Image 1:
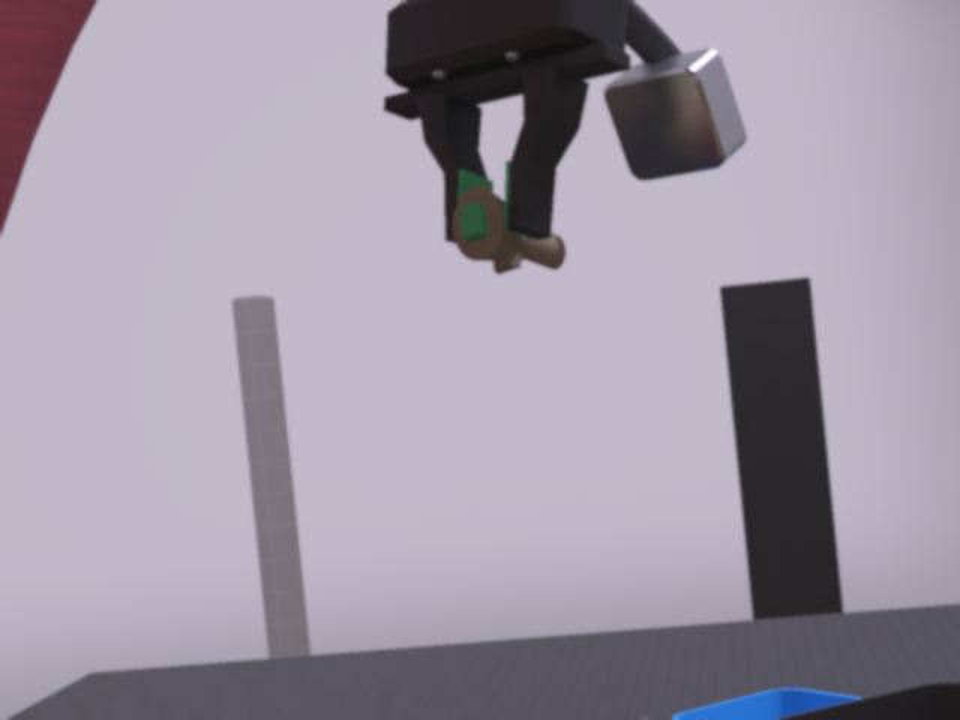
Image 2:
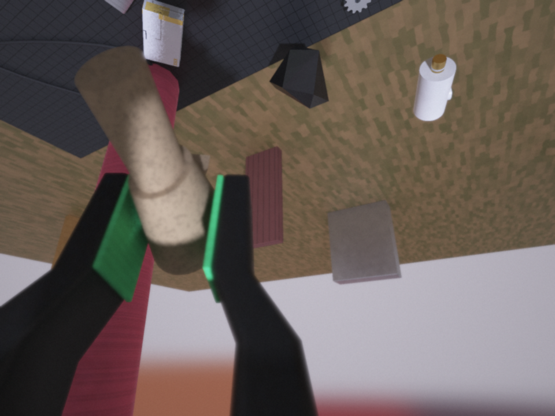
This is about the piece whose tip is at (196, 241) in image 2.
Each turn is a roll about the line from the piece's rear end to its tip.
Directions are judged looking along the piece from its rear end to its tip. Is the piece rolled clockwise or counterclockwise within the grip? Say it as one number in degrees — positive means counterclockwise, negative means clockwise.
-10

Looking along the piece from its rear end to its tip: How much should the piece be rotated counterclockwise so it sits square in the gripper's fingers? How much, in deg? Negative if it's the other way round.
10

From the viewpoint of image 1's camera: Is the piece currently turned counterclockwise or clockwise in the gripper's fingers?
Counterclockwise

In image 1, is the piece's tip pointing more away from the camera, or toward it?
Toward
